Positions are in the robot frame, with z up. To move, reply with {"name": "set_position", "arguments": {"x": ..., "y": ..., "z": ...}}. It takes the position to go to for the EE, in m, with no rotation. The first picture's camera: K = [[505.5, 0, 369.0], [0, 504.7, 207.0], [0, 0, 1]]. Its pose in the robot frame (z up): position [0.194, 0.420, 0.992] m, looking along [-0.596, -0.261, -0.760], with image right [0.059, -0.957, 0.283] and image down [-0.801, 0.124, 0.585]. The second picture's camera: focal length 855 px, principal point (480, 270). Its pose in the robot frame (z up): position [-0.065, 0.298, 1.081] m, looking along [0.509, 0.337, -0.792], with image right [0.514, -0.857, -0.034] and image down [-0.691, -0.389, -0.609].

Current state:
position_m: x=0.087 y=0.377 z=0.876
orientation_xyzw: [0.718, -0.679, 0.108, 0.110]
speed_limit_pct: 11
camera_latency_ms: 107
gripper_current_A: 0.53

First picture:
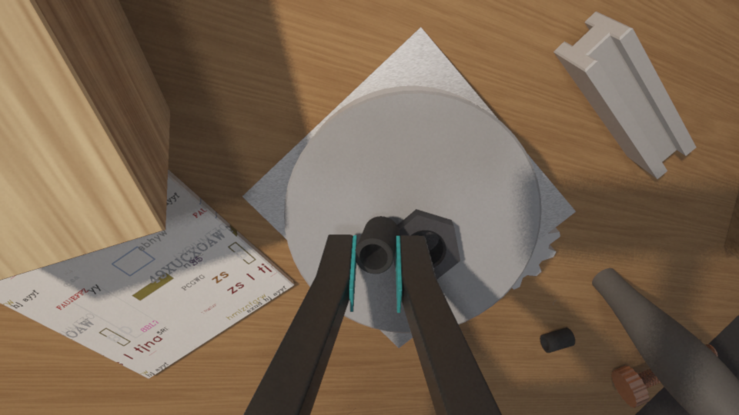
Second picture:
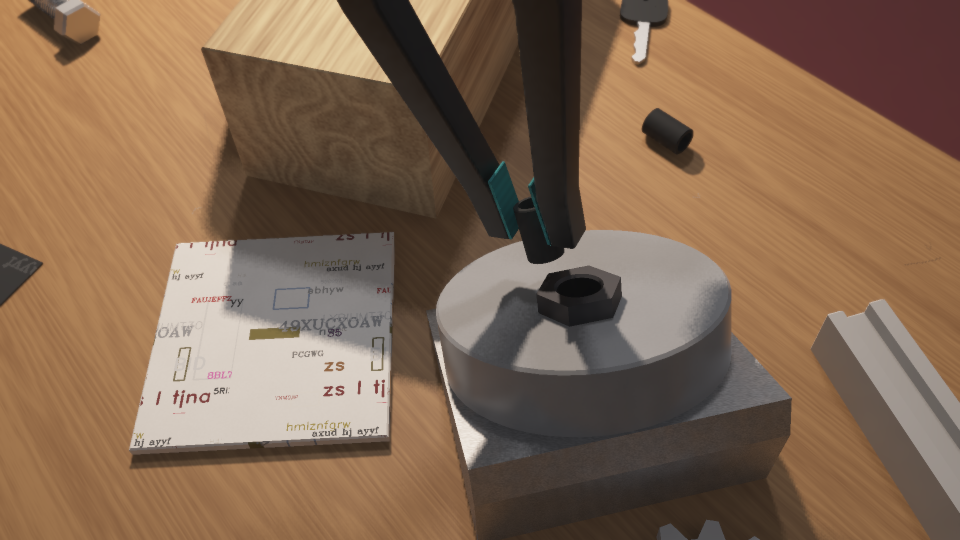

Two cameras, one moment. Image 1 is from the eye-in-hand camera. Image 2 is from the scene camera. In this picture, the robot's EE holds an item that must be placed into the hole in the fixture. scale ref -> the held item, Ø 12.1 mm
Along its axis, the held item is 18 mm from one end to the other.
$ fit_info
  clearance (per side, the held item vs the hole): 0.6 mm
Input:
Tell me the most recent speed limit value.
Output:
11%
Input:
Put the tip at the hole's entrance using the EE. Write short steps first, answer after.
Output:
Now at x=0.087 y=0.377 z=0.876
Move by x=-0.008 y=-0.015 z=0.003
x: 0.087 - 0.008 = 0.079
y: 0.377 - 0.015 = 0.362
z: 0.876 + 0.003 = 0.879
So: {"name": "set_position", "arguments": {"x": 0.079, "y": 0.362, "z": 0.879}}
